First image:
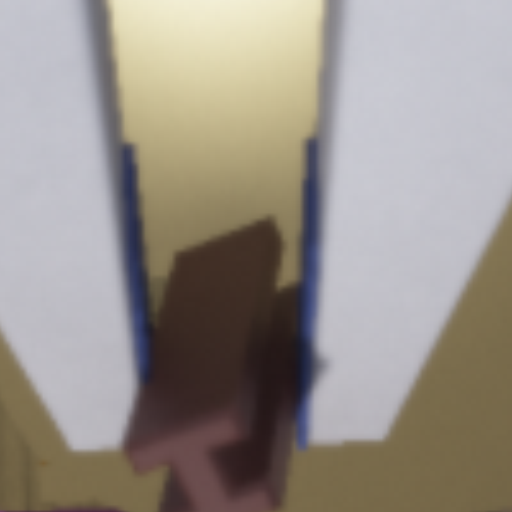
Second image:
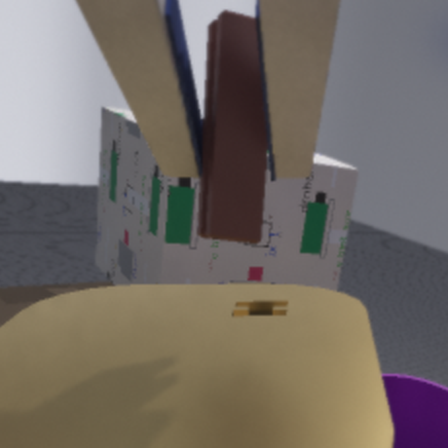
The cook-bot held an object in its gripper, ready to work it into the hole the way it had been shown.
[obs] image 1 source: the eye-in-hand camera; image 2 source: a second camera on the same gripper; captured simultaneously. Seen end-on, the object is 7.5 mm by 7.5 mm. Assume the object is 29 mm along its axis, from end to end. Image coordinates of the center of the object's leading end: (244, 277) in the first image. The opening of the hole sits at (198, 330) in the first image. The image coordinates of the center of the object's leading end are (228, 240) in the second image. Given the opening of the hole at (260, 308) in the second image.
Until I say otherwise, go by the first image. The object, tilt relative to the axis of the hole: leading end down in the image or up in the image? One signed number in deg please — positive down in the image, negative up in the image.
-12.5
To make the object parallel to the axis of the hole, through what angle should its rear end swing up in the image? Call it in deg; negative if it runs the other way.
12.5
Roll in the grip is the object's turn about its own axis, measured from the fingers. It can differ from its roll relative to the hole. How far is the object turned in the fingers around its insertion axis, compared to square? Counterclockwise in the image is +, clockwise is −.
22.3°
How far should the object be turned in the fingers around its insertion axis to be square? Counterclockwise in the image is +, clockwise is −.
-22.3°
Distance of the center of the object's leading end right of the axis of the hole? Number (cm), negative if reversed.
0.33
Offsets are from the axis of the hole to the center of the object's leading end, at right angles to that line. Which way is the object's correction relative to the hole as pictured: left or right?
Left
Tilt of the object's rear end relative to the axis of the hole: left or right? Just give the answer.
Left
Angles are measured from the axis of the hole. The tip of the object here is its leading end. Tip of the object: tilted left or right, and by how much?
Right by 5.8°
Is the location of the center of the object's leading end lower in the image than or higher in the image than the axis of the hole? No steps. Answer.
Higher
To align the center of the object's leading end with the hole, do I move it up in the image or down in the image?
Down
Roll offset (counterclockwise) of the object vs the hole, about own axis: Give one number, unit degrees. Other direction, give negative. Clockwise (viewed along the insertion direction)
21.6
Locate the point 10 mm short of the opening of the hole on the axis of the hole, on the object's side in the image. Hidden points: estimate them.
(197, 362)
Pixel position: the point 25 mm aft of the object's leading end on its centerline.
(208, 448)
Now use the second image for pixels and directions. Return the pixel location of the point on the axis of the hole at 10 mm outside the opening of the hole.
(257, 245)
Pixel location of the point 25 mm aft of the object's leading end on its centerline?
(240, 53)
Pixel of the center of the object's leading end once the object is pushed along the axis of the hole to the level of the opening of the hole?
(234, 320)
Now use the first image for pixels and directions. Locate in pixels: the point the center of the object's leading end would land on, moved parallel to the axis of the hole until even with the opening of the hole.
(242, 245)
